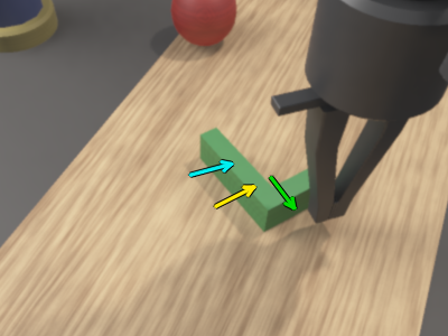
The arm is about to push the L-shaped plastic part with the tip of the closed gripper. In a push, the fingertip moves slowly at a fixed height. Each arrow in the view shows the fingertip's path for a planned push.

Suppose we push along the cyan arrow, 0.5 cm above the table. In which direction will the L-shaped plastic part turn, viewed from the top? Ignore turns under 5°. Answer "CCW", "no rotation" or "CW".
CW
